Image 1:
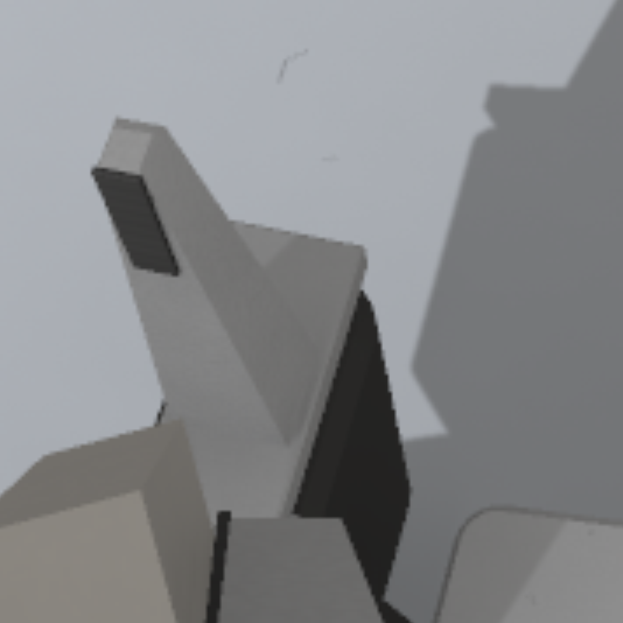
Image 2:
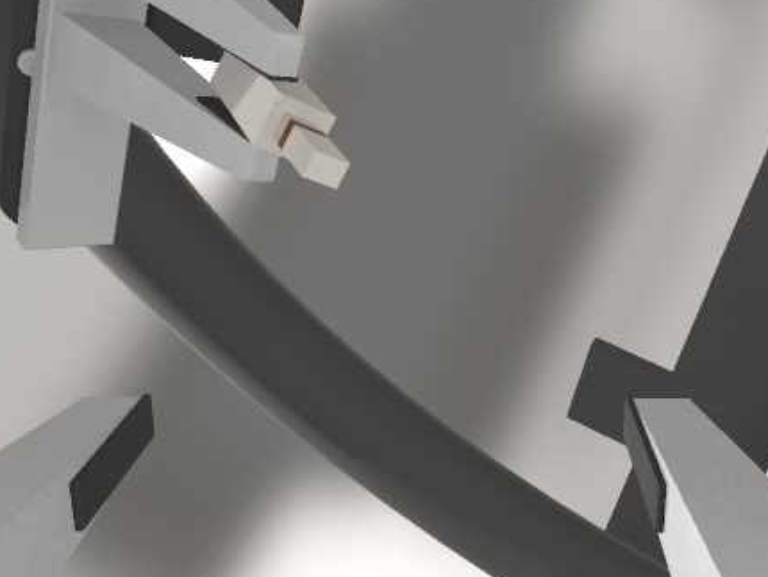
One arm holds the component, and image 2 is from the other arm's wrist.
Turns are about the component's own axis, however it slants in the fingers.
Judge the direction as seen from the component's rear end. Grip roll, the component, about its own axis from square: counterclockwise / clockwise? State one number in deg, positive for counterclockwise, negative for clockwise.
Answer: 15

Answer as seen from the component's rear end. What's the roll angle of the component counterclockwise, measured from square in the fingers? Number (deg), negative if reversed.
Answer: 15

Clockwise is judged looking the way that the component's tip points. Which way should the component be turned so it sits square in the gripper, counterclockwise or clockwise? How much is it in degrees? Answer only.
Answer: clockwise, 15°

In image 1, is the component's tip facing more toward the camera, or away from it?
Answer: away
